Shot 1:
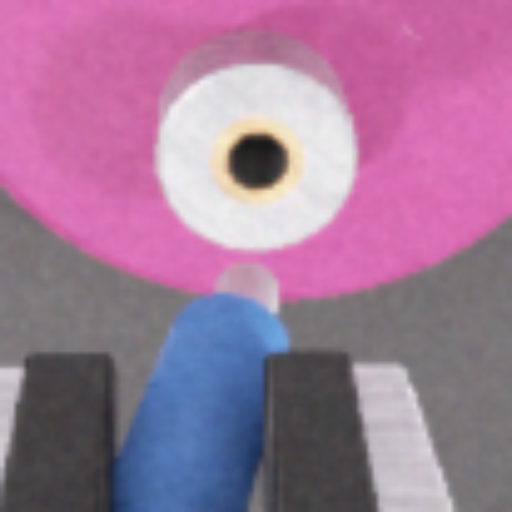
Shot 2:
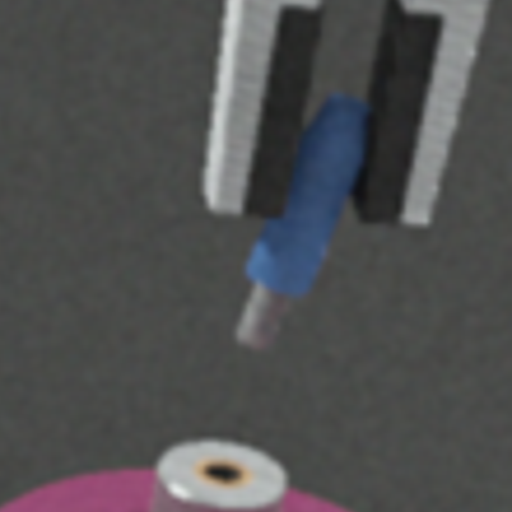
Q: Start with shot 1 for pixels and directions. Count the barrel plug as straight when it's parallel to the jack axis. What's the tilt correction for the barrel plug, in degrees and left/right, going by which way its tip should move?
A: 10° left

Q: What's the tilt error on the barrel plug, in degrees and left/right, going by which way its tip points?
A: 10° right

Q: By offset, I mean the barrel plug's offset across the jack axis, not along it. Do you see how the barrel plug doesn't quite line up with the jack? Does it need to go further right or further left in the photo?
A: It needs to go further right.

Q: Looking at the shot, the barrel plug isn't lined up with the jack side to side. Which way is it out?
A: Left

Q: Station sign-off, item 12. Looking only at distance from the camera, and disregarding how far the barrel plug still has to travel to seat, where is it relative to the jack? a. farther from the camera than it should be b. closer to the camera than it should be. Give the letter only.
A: a

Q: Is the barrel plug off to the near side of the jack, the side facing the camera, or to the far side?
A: far

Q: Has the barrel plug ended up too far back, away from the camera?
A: Yes
